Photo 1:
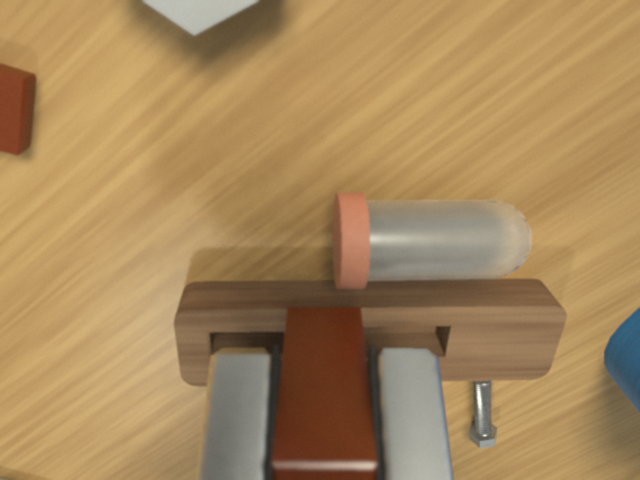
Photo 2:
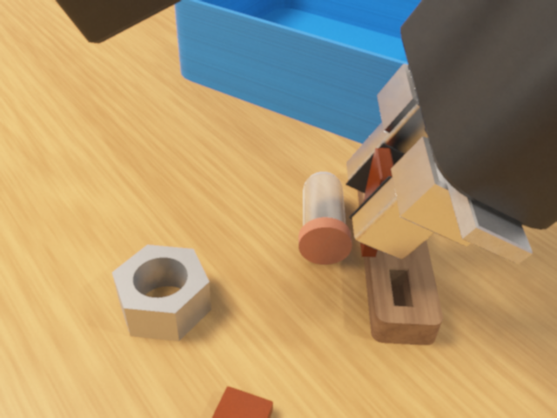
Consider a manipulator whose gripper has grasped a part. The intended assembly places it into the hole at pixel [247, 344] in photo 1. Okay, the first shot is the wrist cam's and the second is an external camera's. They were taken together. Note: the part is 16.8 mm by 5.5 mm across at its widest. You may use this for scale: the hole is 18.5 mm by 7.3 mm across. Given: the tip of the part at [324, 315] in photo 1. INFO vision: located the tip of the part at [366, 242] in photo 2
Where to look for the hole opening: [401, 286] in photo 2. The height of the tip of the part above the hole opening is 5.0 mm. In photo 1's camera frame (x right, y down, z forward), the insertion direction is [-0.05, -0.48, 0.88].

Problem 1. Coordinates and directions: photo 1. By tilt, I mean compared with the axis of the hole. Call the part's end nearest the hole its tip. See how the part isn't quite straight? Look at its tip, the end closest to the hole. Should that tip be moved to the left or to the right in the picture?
Left

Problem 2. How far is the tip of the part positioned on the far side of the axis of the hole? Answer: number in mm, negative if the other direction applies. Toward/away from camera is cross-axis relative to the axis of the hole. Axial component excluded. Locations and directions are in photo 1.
-13

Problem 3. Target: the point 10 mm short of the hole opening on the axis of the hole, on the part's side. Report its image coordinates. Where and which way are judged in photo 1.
[244, 372]

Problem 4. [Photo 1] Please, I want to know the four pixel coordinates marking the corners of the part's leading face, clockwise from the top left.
[290, 307], [357, 307], [357, 322], [291, 322]

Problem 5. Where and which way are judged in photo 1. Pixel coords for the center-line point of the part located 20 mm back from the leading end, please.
[324, 377]

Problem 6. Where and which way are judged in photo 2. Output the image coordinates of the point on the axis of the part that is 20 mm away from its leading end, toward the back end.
[375, 206]

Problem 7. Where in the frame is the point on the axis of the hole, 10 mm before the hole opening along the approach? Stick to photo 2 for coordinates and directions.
[405, 268]

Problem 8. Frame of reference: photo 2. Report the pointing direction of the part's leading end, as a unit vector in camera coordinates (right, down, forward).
[-0.05, 0.69, 0.72]

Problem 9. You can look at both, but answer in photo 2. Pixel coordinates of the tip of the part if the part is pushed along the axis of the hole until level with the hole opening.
[364, 250]

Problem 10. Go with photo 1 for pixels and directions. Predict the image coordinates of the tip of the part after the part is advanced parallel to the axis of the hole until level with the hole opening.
[322, 302]
